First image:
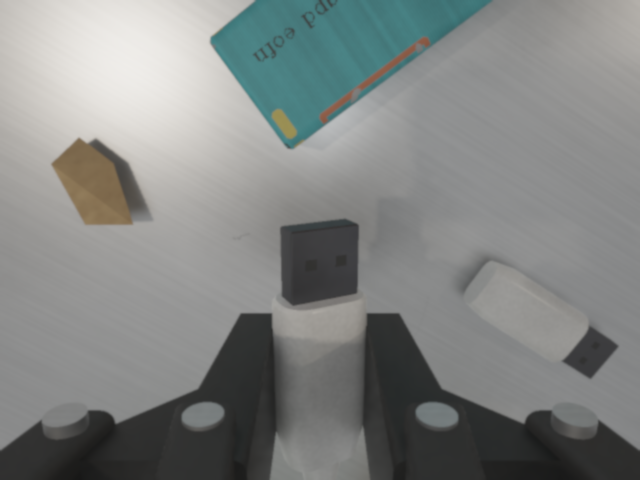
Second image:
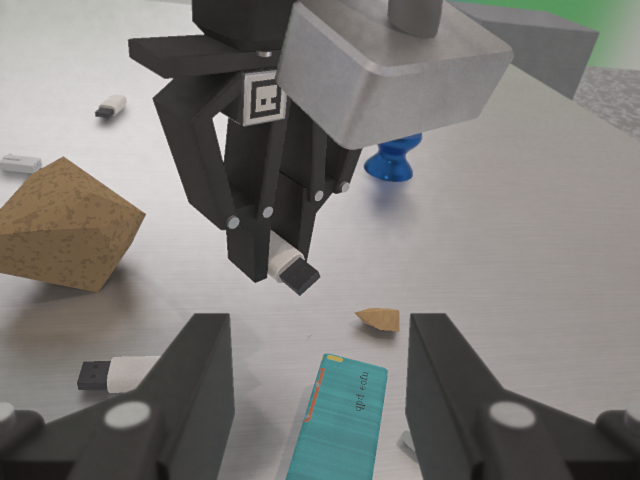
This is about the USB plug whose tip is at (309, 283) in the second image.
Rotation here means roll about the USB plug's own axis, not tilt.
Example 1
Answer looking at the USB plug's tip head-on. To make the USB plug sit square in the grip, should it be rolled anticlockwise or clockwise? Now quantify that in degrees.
27 degrees clockwise

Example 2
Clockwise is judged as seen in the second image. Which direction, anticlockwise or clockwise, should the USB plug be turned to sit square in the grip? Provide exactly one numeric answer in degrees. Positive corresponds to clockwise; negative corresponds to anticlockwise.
+27

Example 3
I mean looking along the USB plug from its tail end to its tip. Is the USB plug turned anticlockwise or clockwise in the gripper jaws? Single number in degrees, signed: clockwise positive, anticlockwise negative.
+27

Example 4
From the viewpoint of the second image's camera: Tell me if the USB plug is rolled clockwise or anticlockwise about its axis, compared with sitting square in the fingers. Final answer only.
anticlockwise
